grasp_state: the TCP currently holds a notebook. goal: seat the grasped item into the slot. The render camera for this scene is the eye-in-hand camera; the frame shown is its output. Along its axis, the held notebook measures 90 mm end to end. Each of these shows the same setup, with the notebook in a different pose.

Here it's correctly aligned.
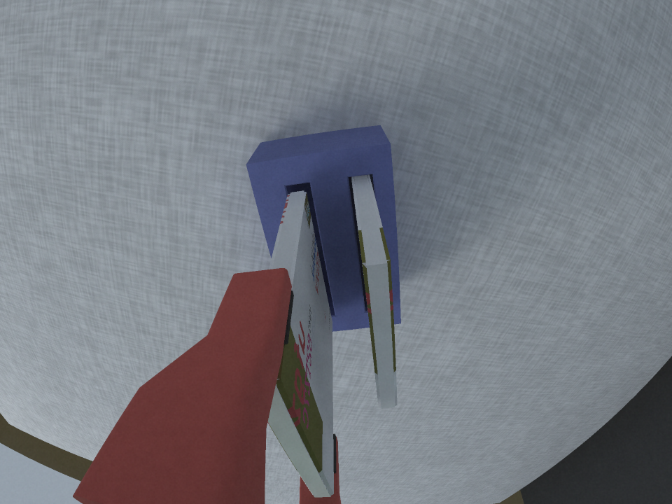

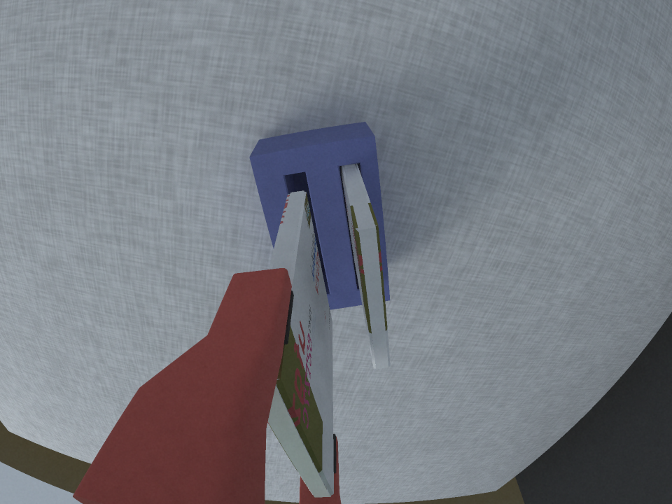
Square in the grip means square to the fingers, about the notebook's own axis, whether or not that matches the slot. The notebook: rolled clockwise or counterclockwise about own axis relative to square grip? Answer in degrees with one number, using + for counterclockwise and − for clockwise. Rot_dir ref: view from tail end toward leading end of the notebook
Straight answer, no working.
0
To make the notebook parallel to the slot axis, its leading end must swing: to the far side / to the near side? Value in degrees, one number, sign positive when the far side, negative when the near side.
1
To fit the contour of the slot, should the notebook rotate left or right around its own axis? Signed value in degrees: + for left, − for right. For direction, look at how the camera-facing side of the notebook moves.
0
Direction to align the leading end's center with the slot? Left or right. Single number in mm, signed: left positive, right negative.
1.7
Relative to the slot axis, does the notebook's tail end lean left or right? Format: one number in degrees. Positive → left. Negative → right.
3
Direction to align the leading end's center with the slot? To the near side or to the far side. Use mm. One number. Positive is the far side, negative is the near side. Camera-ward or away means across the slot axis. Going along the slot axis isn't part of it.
3.0
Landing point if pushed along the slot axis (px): (312, 235)
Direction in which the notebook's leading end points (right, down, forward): [-0.02, -0.55, 0.84]

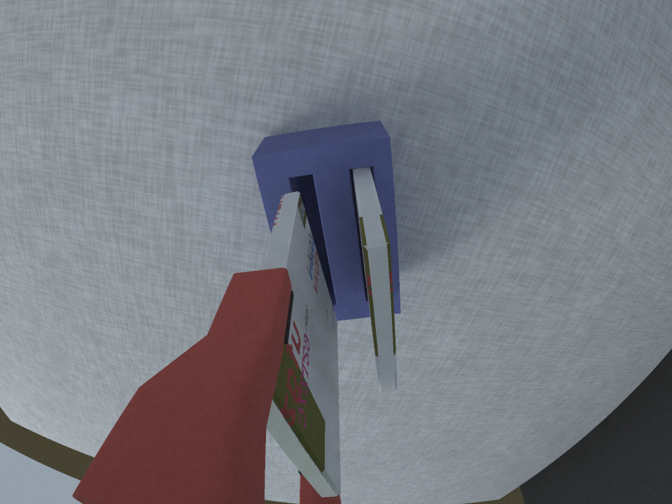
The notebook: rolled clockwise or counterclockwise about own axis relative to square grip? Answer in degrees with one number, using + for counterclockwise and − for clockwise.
4
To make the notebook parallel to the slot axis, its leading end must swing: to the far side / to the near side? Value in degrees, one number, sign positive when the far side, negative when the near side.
0
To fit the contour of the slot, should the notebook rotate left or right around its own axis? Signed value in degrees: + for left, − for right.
-4
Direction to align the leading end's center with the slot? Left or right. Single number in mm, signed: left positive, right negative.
-0.8
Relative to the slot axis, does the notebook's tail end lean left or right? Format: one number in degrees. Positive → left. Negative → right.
0
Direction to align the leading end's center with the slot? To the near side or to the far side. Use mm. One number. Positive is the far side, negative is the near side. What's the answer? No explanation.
-0.7
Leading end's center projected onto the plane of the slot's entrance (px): (313, 249)
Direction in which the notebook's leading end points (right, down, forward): [-0.02, -0.55, 0.84]

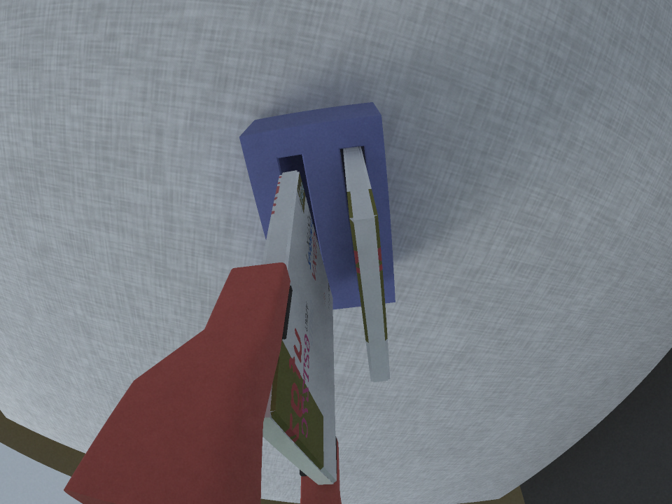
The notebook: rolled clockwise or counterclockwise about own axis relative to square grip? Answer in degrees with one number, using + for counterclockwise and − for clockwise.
2
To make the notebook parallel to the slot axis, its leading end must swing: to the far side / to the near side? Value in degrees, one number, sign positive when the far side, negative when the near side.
9
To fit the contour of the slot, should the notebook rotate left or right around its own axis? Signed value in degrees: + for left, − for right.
-2
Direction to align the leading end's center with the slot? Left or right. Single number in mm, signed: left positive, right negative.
2.3
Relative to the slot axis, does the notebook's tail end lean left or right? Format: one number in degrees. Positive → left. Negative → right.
-2
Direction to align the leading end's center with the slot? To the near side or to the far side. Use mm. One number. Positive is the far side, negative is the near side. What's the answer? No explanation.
1.8
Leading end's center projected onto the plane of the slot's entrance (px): (310, 229)
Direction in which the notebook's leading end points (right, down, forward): [-0.03, -0.67, 0.74]

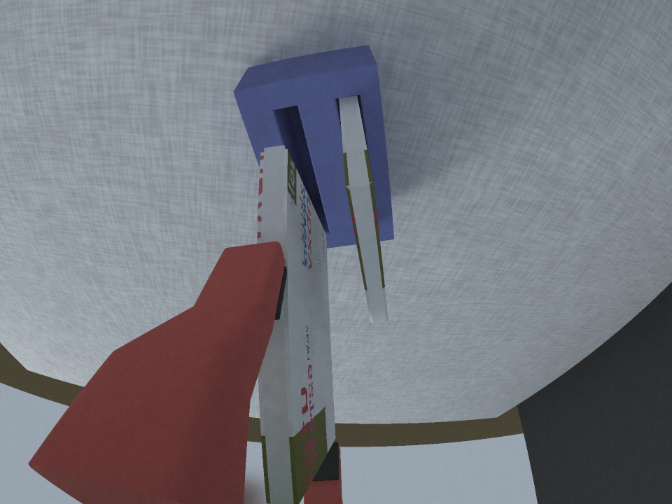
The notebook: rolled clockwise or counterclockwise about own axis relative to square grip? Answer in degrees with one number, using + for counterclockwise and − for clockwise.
-1
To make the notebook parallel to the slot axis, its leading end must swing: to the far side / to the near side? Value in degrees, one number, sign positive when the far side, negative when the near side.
26
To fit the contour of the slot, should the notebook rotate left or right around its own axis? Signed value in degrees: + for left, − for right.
2
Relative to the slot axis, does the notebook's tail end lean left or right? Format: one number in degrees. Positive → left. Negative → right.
-4
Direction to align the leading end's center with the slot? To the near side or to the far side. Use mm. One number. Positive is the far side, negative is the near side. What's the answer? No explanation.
17.2
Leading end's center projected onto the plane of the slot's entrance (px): (305, 146)
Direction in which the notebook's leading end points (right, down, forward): [-0.05, -0.96, 0.28]

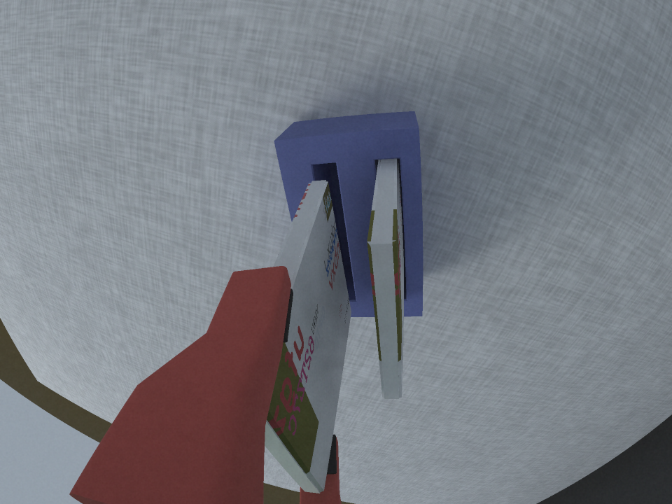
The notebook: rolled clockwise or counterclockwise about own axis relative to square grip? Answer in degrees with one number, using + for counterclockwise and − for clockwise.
0
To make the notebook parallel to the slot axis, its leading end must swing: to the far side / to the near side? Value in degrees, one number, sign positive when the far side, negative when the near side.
4
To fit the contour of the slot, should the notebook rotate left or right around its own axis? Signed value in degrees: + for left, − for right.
0
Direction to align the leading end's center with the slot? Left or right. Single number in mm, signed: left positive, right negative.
0.3
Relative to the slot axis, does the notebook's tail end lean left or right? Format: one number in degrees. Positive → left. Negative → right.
-2
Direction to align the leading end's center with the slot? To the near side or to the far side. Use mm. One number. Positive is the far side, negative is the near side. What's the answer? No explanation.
-1.0
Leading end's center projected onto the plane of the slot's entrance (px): (336, 242)
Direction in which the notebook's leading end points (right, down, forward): [0.13, -0.61, 0.78]

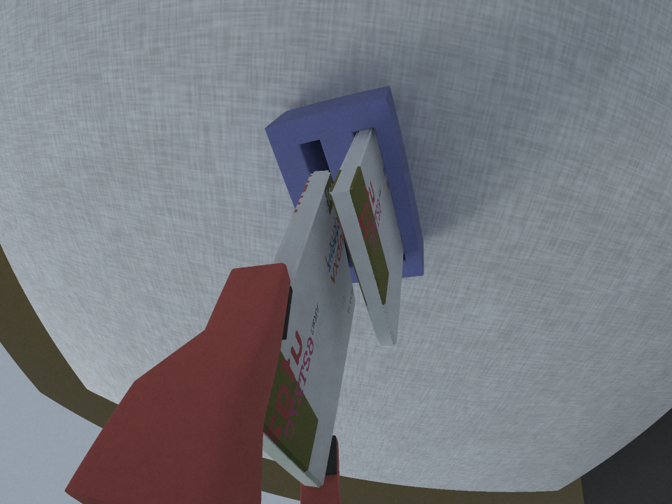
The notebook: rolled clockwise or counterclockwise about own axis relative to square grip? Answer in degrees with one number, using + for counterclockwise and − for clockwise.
0
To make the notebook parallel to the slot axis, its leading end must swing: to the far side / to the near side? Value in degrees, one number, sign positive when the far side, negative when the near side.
6
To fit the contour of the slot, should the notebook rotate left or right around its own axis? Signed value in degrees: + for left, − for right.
8
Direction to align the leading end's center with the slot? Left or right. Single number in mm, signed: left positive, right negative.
7.3
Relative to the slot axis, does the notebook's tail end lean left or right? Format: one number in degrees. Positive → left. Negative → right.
-3
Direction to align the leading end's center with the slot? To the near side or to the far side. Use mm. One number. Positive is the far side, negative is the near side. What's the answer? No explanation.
4.4
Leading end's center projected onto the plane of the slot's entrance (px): (348, 207)
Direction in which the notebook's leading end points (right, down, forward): [0.15, -0.67, 0.73]
